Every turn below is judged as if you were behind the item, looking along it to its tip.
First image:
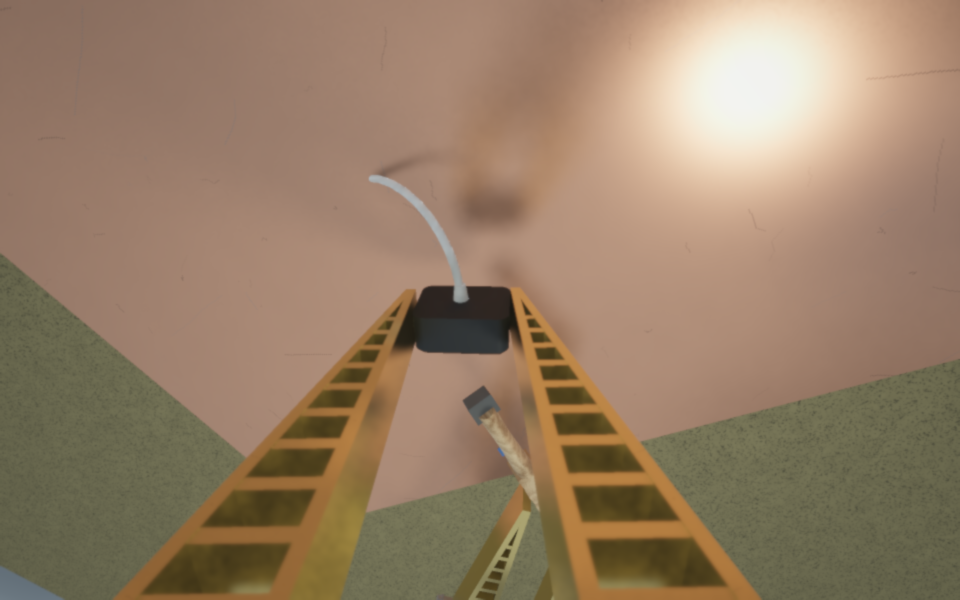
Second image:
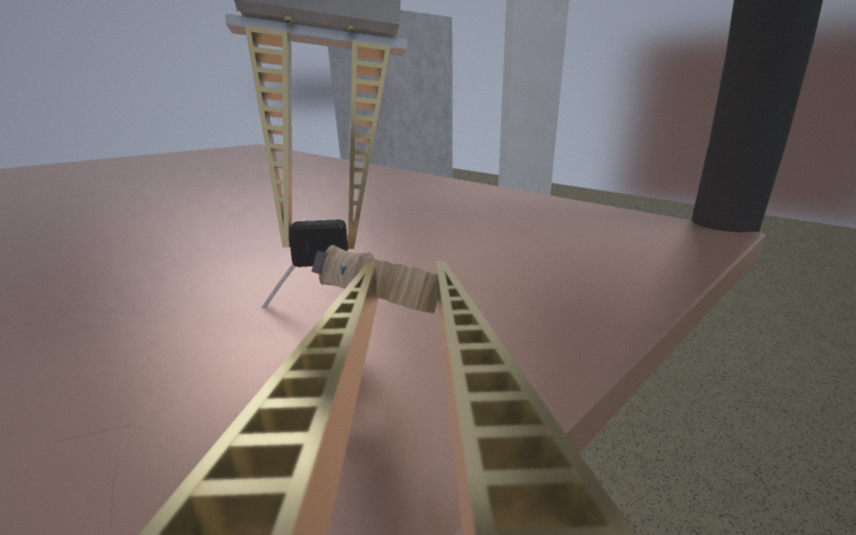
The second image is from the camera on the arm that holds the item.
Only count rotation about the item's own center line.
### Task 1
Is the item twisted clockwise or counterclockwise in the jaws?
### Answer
clockwise
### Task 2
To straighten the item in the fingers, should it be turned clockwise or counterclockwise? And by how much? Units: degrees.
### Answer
22.3° counterclockwise
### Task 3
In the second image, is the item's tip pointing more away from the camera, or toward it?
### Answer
away
